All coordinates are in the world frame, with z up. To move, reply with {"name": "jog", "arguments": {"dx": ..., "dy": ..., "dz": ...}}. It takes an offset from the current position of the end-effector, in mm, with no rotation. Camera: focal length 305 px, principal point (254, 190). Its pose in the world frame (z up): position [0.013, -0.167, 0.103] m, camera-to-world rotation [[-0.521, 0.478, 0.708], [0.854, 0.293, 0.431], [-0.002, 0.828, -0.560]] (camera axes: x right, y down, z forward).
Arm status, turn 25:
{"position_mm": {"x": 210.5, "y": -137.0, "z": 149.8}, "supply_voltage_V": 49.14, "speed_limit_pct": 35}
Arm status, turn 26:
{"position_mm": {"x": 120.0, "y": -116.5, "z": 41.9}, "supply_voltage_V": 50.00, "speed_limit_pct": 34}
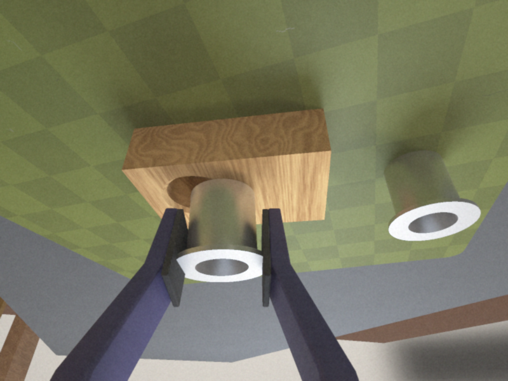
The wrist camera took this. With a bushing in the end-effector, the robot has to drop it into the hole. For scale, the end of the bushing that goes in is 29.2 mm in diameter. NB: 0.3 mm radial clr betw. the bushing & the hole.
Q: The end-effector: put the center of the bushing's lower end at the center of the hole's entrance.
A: {"name": "jog", "arguments": {"dx": 9.5, "dy": -8.6, "dz": -2.0}}
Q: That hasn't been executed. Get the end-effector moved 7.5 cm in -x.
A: {"name": "jog", "arguments": {"dx": -75.0, "dy": 0.0, "dz": 0.0}}
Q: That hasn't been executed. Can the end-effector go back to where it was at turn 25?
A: {"name": "jog", "arguments": {"dx": 90.5, "dy": -20.5, "dz": 107.9}}
